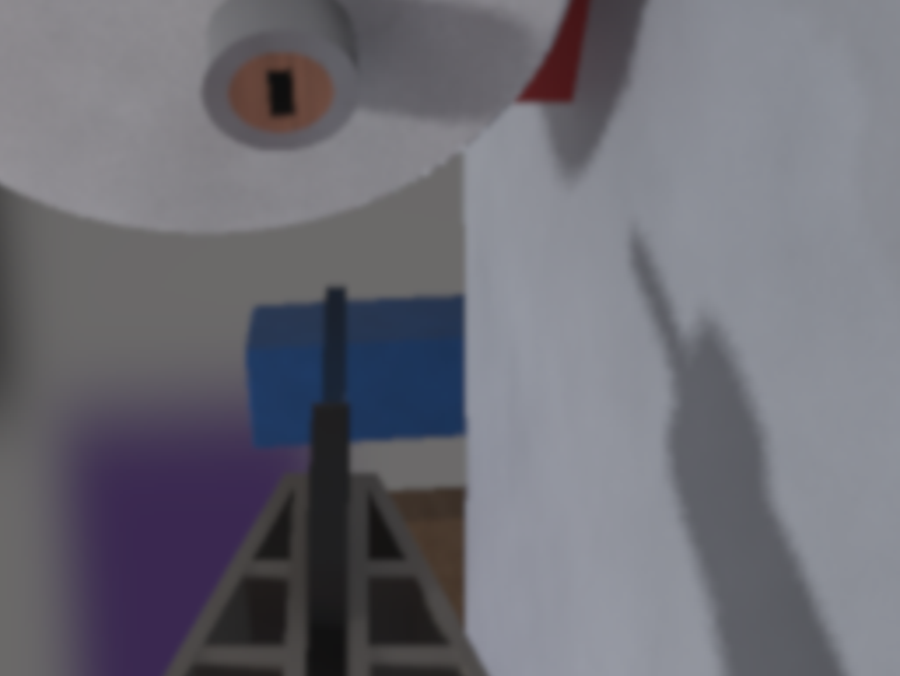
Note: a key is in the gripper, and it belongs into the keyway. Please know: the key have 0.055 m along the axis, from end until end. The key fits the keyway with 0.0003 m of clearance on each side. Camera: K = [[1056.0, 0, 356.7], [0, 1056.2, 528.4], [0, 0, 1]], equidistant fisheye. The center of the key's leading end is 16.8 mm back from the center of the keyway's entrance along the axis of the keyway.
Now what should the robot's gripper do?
Swing the key's back end 4° to the right and 9° away from the viewer, pivoting on its tip. Move the key 5.6 mm to the left and 19.5 mm toward the viewer. Then push it straight in.
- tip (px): (336, 292)
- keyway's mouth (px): (281, 93)
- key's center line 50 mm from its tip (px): (330, 631)
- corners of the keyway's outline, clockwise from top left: (265, 70), (292, 68), (295, 115), (270, 117)
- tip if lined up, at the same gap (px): (283, 183)
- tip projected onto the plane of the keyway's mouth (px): (330, 201)
